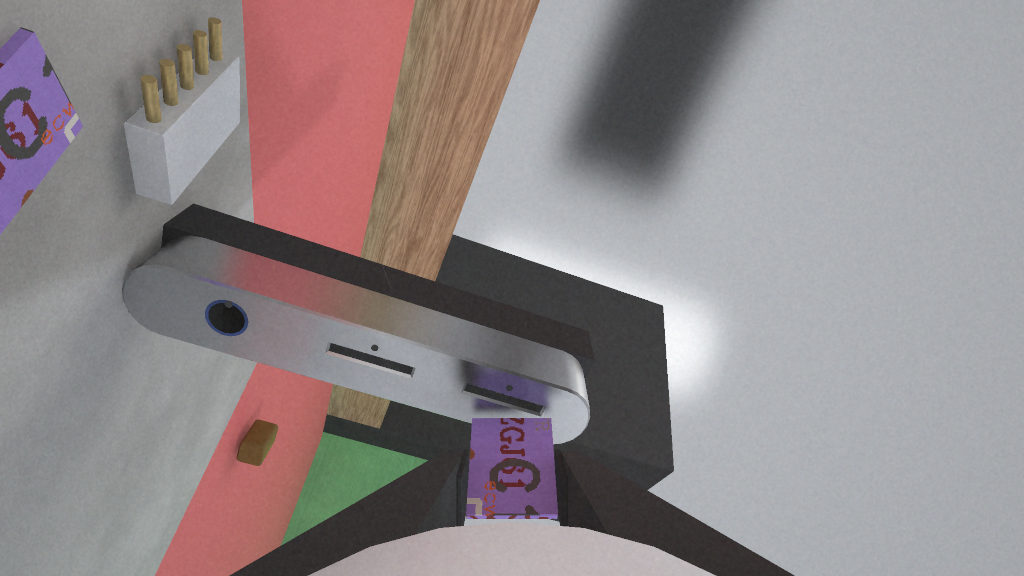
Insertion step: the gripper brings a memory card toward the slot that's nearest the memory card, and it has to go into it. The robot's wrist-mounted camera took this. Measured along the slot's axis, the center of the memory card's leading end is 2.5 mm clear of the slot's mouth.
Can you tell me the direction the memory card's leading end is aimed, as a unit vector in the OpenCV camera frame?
[0.00, -0.62, 0.79]
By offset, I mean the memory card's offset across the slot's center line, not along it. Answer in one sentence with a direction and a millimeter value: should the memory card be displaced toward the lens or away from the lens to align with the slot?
It should be displaced 5.6 mm toward the lens.
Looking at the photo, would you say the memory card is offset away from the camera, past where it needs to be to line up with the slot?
Yes
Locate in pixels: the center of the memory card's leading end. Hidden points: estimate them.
[511, 419]
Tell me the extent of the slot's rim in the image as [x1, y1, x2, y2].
[463, 384, 543, 414]
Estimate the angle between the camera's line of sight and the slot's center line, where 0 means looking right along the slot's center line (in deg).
39
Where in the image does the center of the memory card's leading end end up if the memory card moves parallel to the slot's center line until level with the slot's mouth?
[511, 414]
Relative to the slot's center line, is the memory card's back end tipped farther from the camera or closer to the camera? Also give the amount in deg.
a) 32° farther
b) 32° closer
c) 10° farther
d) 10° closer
c
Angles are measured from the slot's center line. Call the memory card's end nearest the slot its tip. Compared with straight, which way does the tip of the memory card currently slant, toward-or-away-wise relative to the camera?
Toward the camera
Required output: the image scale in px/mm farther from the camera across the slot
2.6
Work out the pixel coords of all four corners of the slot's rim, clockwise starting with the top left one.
[466, 384], [543, 407], [539, 414], [463, 392]
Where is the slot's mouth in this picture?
[503, 399]
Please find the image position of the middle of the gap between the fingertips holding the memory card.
[512, 474]
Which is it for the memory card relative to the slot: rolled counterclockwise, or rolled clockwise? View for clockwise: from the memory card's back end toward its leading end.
Counterclockwise
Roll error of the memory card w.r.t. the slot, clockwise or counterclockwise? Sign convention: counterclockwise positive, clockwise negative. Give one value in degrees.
20
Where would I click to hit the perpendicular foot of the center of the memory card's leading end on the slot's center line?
[503, 405]
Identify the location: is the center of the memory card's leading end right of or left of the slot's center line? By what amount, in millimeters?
2.5 mm right
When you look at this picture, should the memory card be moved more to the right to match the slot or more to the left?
left
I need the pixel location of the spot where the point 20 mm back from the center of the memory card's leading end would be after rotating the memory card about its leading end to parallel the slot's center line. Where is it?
[511, 468]
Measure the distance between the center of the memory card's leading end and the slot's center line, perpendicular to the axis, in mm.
6.1
